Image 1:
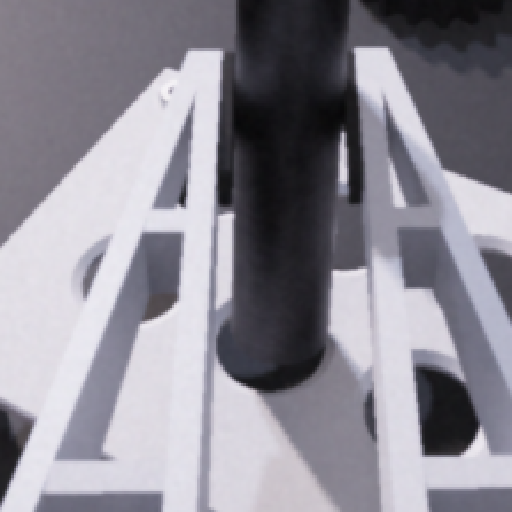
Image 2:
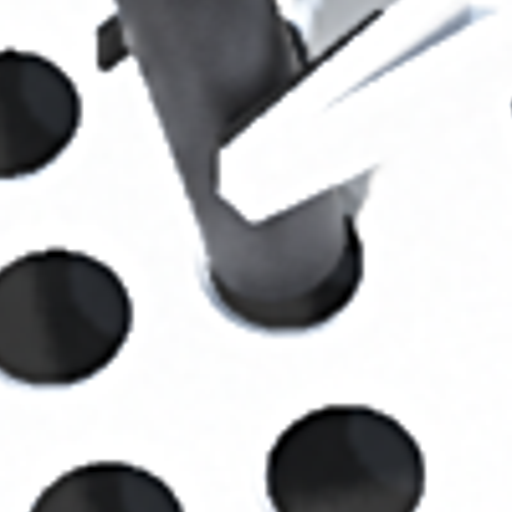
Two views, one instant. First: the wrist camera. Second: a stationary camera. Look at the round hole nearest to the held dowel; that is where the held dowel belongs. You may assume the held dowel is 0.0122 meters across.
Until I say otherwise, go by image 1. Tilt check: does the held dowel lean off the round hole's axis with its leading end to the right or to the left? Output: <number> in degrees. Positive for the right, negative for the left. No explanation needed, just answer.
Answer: -3.0

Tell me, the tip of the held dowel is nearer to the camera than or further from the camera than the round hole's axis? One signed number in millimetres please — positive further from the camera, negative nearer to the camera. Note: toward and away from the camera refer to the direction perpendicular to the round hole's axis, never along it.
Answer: +0.2

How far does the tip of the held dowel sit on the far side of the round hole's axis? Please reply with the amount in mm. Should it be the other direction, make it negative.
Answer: +0.2

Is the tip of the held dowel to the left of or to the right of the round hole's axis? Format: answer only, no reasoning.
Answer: Right

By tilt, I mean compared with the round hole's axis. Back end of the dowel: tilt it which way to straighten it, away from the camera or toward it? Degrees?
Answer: Toward the camera, 7.6°

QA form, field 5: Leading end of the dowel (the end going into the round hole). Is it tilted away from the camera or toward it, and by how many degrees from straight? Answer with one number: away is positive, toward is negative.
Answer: -7.6°
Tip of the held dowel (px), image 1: (280, 326)
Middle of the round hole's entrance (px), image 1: (270, 339)
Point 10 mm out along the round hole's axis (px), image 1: (268, 285)
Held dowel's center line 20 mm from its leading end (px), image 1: (285, 197)
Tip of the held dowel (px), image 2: (275, 234)
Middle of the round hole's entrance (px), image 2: (287, 253)
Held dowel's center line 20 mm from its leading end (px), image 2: (240, 131)
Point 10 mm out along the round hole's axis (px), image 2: (286, 197)
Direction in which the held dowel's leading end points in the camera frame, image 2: [0.10, 0.56, 0.82]
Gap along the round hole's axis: 2.0 mm
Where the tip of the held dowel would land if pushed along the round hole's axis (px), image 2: (275, 245)
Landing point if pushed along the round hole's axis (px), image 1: (280, 337)
